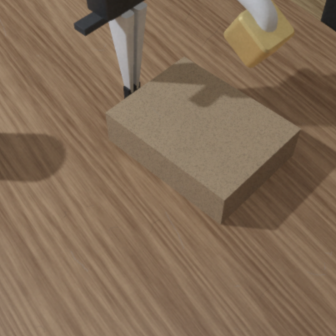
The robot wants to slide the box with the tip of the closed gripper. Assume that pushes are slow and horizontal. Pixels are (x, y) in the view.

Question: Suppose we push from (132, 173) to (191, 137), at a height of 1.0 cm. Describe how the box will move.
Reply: It slides, and turns clockwise by about 10° (seen from above).
